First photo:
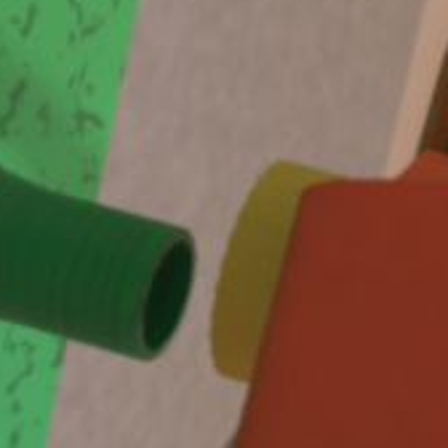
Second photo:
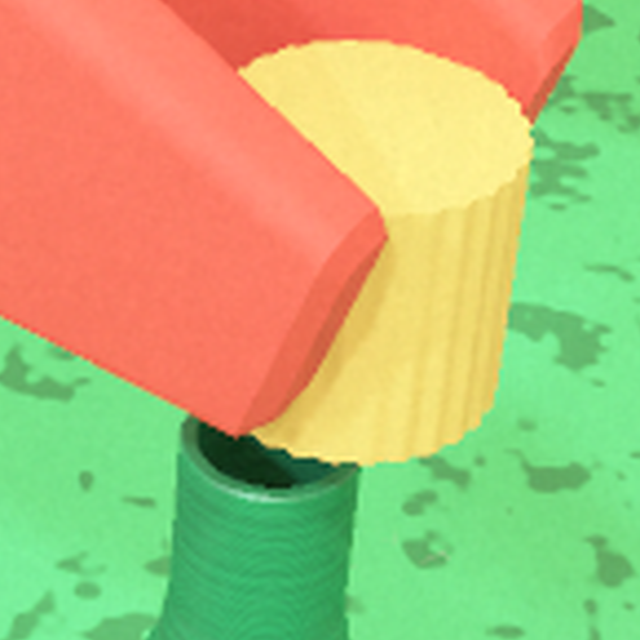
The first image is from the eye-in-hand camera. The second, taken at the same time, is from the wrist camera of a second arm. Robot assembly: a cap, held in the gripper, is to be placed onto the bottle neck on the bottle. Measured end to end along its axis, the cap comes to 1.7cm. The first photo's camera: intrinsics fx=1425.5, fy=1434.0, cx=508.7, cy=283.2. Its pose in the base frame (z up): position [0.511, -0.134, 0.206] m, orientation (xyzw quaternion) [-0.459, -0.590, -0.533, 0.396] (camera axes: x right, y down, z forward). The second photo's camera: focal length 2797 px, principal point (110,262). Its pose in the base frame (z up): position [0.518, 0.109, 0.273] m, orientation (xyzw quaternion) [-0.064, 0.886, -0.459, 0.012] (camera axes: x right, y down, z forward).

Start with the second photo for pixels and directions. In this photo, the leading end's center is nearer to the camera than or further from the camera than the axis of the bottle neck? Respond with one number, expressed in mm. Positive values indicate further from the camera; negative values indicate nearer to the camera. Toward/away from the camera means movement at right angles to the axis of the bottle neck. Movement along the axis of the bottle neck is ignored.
-0.4
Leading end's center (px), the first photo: (255,268)
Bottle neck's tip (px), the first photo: (168,295)
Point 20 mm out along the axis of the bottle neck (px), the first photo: (404,363)
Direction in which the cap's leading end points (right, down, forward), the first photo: [-0.96, -0.27, 0.12]
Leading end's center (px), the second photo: (345,367)
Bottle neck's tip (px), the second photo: (271,439)
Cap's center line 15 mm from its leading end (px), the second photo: (368,153)
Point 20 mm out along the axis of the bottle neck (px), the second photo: (296,161)
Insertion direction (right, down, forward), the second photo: [-0.04, 0.81, 0.58]
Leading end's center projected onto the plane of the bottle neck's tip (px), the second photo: (336,450)
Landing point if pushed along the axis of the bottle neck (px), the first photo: (182,247)
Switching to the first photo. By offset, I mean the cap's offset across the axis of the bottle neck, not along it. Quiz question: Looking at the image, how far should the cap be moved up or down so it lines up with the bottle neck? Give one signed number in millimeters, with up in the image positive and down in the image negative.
-4.0 mm
